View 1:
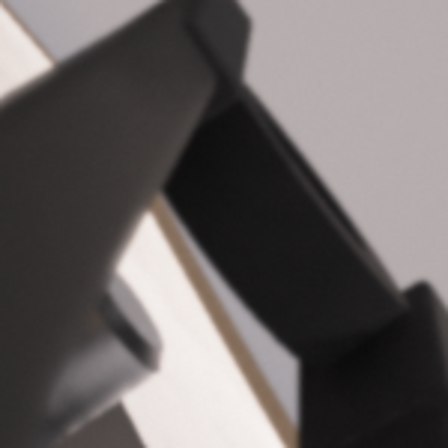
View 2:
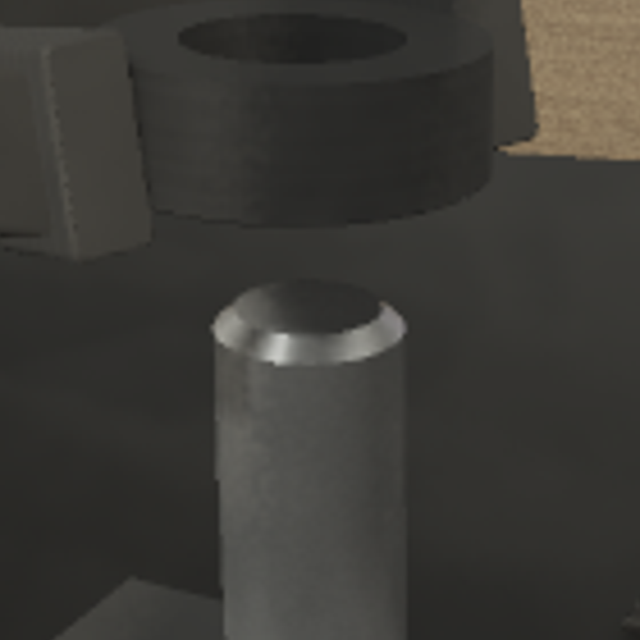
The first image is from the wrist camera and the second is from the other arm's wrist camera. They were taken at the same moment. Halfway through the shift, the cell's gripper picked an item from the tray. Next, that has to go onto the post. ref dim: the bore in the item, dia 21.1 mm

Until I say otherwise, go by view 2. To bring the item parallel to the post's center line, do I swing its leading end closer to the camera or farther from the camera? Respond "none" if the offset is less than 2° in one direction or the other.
Farther
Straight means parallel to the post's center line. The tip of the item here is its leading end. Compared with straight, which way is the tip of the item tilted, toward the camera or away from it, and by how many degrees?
Toward the camera, 4°
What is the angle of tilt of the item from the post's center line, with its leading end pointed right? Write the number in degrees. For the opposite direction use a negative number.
0
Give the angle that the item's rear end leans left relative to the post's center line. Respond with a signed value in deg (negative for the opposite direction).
0
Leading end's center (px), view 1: (226, 243)
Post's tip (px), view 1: (129, 301)
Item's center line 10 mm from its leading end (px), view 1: (295, 191)
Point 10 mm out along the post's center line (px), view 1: (197, 252)
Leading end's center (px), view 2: (292, 170)
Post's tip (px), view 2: (308, 306)
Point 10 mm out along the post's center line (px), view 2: (306, 206)
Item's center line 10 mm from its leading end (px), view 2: (292, 64)
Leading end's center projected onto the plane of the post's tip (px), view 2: (294, 305)
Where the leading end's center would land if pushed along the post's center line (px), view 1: (133, 309)
